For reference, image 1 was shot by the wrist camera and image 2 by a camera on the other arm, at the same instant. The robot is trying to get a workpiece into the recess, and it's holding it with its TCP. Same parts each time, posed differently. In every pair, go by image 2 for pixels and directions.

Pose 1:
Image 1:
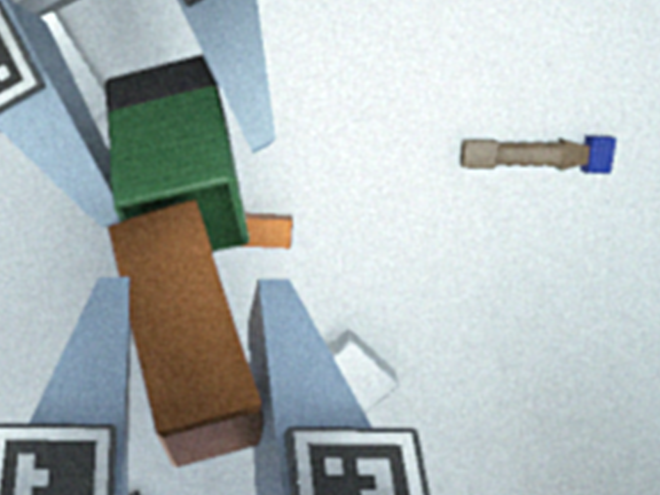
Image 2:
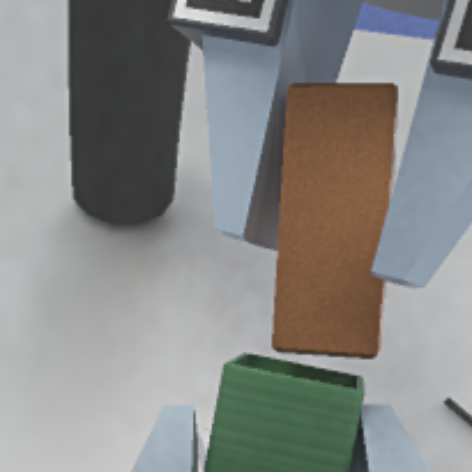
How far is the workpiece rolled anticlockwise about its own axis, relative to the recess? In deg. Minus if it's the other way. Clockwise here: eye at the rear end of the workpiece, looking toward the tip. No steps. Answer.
-4
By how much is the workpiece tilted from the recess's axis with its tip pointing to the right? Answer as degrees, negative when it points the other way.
+7
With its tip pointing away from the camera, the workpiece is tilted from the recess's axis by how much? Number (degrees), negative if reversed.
-1
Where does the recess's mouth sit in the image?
(298, 369)
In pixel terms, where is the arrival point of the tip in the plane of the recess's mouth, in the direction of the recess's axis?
(323, 378)

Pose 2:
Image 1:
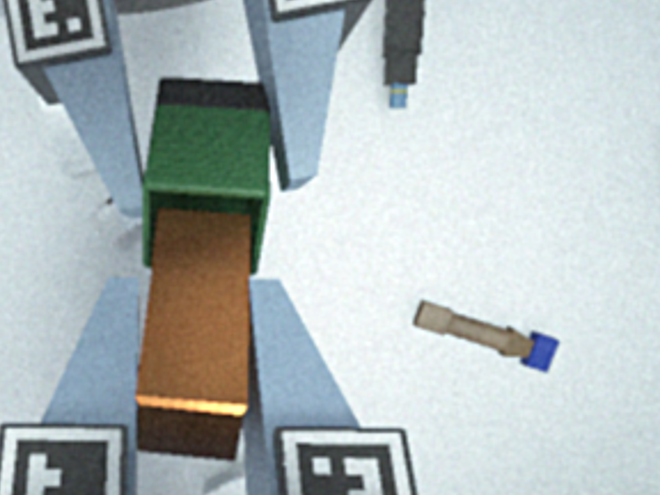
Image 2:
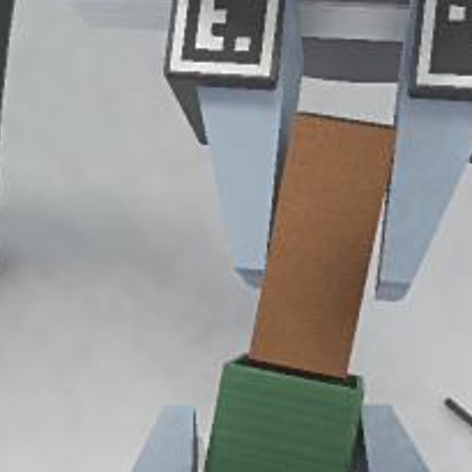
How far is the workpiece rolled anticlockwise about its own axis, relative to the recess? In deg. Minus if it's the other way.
0
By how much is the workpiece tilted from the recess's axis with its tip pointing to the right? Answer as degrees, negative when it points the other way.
0
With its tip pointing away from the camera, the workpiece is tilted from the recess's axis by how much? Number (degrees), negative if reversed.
0
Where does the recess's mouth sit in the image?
(298, 369)
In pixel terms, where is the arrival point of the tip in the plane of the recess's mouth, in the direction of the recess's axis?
(299, 369)

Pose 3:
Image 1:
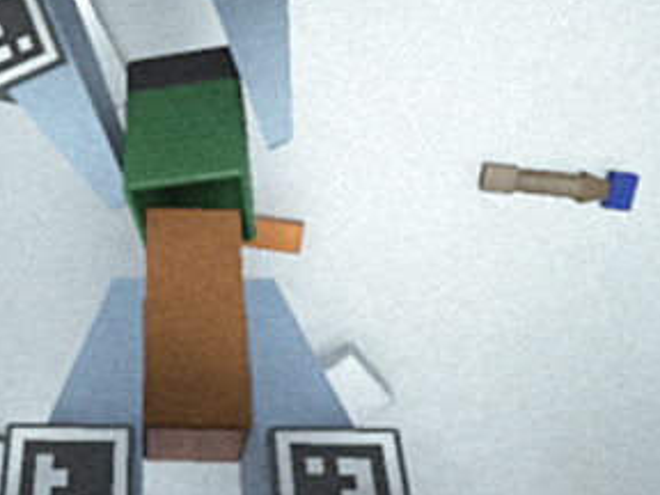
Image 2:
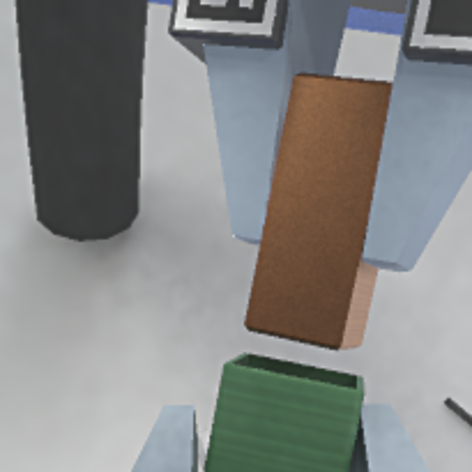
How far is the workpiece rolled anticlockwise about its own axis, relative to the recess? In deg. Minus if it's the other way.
-12
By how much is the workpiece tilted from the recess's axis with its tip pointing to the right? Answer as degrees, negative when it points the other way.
-1
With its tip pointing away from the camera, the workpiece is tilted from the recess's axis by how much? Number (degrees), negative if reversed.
0
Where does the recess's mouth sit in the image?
(298, 369)
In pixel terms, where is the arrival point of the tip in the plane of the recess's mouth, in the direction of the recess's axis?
(298, 371)
